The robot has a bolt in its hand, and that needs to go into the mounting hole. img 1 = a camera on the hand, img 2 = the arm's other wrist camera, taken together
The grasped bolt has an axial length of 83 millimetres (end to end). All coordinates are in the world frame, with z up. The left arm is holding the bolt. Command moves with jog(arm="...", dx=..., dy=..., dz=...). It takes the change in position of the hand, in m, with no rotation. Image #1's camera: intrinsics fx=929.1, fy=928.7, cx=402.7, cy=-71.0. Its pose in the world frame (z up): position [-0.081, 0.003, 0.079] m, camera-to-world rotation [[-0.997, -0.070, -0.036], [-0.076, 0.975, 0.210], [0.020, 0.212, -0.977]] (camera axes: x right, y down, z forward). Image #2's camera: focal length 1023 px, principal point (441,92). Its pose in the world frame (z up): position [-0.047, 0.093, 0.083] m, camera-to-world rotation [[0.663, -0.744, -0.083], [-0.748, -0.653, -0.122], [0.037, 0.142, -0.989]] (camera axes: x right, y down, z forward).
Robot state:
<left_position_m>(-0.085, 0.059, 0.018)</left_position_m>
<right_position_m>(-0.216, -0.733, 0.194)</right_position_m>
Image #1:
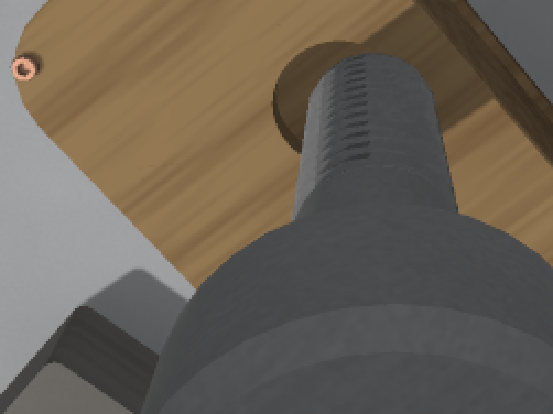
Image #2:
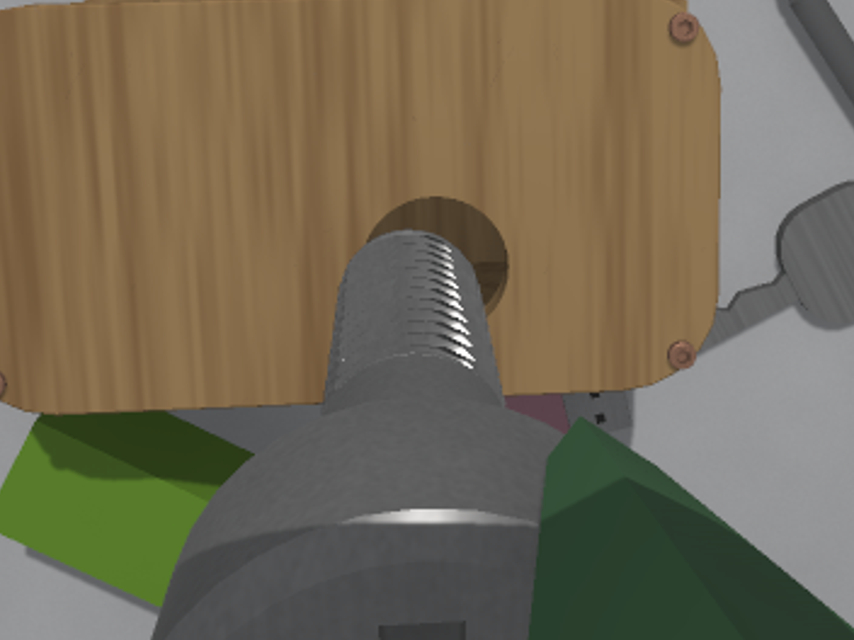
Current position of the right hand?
(-0.216, -0.733, 0.194)

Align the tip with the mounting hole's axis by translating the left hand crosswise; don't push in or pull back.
jog(arm="left", dx=0.005, dy=0.000, dz=0.000)

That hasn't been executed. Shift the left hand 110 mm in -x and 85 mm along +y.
jog(arm="left", dx=-0.110, dy=0.085, dz=0.000)
